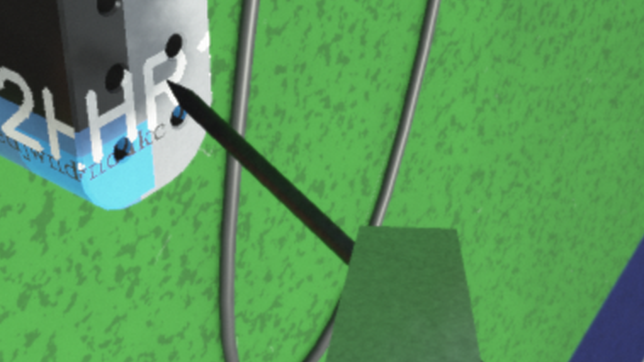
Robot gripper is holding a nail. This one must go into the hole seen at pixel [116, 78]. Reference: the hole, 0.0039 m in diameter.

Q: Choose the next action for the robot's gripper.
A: Tilt the nail's back end 16° toward the top of the picture, pivoting on its tip. Shift the nail 2.6 mm toward the bottom of the picture and 5.8 mm nearer to the camera. Then guide it straight in.
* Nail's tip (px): (167, 80)
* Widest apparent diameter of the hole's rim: 27 px
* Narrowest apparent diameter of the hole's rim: 18 px
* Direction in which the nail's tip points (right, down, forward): [-0.68, -0.62, 0.39]
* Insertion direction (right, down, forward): [-0.83, -0.38, 0.41]
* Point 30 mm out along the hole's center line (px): (280, 151)
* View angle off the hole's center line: 50°
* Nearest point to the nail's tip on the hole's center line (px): (136, 86)
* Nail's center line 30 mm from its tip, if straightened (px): (330, 152)
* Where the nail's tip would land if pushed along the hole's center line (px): (148, 72)
